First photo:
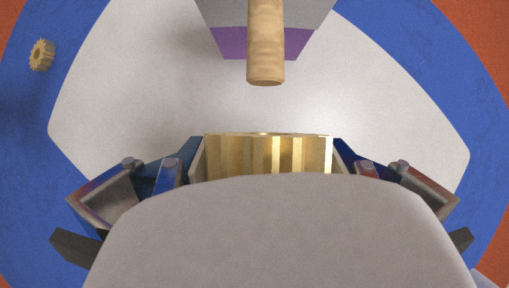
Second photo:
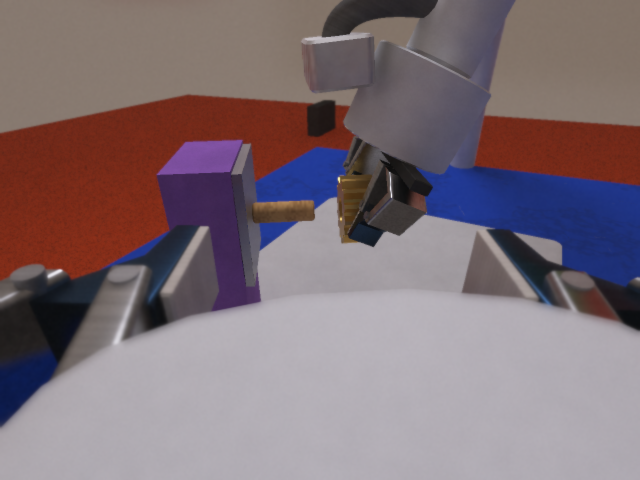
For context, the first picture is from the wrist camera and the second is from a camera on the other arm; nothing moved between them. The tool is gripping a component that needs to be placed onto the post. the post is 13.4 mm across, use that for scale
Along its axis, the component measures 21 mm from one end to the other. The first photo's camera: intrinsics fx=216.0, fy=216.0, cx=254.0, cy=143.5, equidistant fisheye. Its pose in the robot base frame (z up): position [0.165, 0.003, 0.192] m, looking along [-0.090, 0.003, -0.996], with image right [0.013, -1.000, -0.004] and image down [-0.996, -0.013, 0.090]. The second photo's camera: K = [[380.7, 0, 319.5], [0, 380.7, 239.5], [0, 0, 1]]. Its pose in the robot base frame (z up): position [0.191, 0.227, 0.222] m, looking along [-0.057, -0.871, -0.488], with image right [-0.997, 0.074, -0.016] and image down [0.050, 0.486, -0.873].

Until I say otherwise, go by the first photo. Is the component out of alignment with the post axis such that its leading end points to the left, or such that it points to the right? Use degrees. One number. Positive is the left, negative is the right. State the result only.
0.0
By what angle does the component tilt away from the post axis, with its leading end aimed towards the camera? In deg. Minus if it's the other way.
-0.2
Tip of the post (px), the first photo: [265, 83]
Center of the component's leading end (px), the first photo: [268, 133]
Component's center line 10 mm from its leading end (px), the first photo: [267, 161]
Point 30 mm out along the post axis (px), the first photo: [264, 169]
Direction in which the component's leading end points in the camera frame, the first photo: [0.01, -1.00, -0.09]
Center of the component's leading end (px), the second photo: [340, 210]
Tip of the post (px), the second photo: [314, 210]
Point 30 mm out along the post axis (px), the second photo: [359, 208]
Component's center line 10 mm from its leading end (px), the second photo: [355, 209]
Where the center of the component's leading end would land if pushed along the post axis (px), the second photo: [314, 211]
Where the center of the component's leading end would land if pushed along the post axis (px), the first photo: [268, 84]
